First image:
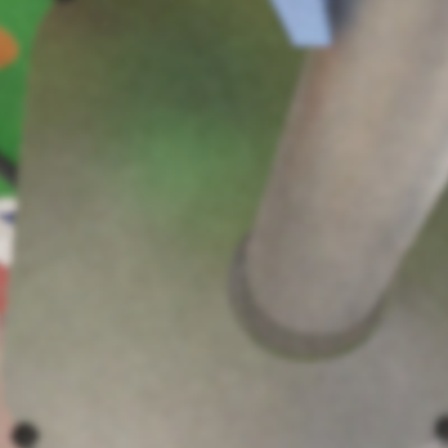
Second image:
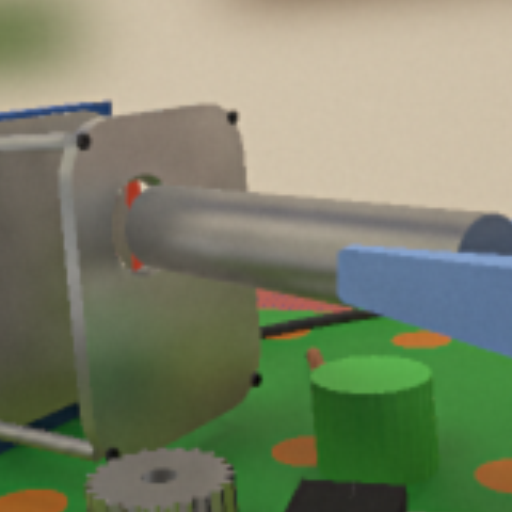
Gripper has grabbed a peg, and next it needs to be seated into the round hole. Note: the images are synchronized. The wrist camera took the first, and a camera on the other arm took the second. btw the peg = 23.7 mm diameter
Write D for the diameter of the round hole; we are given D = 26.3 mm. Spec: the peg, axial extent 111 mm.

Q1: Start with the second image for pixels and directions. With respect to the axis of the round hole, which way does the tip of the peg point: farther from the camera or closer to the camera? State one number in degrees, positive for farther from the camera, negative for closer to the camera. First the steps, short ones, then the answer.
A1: If it were straight, the peg would be seen about 51° from end-on
It's seen about 36° from end-on
Its rear end leans 51 - 36 = 15° closer to the camera, so its tip points farther from the camera
Final answer: 15
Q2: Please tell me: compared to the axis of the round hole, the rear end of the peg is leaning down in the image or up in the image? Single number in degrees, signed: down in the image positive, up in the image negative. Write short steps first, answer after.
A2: Tip at (159, 226)
50 mm back along its center line: (279, 243)
If it were straight, that would be at (312, 231)
The difference has a component of 12.5 px down in the image
At about 4.06 px/mm, that's 12.5 / 4.06 = 3.1 mm
Its rear end leans asin(3.1 / 50) = 4° that way, so its tip points up in the image
Final answer: 4
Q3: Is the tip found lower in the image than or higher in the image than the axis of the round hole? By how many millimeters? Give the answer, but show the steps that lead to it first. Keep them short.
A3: Tip at (159, 226), round hole at (145, 225)
Gap along the axis ≈ 6.4 mm
Pushed straight in, it lands at (142, 225)
Its miss has a component of 0.4 px down in the image
Scale that way ≈ 3.49 px/mm
Offset = 0.4 / 3.49 = 0.1 mm
Final answer: 0.1 mm lower
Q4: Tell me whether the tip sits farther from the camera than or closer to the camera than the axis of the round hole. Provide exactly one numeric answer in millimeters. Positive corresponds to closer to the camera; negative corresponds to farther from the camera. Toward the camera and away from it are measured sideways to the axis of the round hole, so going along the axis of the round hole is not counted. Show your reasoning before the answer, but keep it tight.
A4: The second image: tip at (159, 226), round hole at (145, 225)
The first image: tip at (315, 268), round hole at (311, 281)
Let g be the gap along the axis, d the offset away from the second image's camera, and s the offset downward in the second image
s ≈ 0.1 mm
In the second image it looks 4.0 mm out along the axis: 0.77 g + 0.64 d = 4.0
In the first image it looks 1.2 mm across the axis (right is positive): -0.88 d + 0.47 s = 1.2
Solving: g = 6.3 mm, d = -1.3 mm
Final answer: 1.3
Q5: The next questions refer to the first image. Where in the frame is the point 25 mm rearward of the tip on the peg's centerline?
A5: (341, 208)
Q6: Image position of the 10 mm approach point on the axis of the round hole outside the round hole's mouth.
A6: (305, 259)
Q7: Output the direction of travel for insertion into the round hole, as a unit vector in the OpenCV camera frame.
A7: [0.03, 0.33, 0.94]
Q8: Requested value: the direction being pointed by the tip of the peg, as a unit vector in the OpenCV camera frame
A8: [-0.23, 0.34, 0.91]
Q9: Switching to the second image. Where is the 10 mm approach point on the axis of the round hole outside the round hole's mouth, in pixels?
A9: (172, 226)
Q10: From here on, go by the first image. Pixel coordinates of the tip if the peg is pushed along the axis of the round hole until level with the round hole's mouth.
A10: (319, 281)
